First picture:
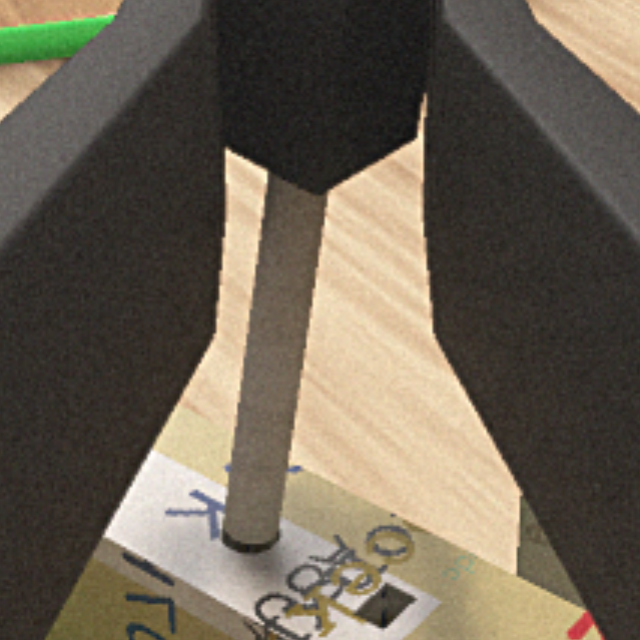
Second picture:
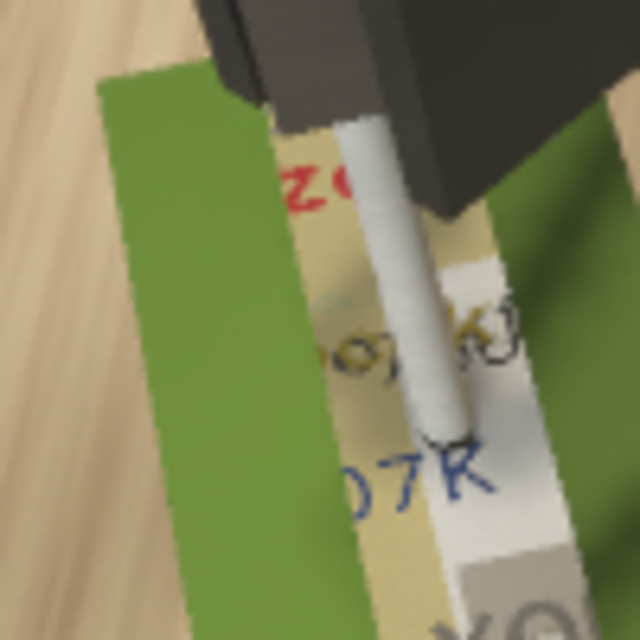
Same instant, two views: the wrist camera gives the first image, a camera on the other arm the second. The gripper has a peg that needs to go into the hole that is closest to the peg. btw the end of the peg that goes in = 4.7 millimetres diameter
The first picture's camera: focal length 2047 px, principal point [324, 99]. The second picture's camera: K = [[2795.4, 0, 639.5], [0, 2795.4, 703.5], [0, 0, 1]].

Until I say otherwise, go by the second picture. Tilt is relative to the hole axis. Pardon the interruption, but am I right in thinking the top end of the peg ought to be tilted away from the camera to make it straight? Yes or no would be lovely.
No

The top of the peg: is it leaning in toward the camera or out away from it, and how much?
Out away from the camera, 6 degrees

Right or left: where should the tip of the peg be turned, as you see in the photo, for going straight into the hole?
left
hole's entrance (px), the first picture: [250, 533]
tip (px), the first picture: [250, 529]
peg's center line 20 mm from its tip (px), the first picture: [277, 334]
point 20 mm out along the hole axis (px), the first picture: [245, 334]
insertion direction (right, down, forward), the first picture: [0.00, 0.87, 0.48]
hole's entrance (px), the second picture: [449, 428]
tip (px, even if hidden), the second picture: [448, 426]
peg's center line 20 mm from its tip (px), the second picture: [400, 250]
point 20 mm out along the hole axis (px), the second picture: [422, 269]
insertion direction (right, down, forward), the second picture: [0.05, 0.52, 0.85]
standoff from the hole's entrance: 0.4 mm
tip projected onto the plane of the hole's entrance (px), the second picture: [449, 429]
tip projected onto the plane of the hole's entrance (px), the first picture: [250, 532]
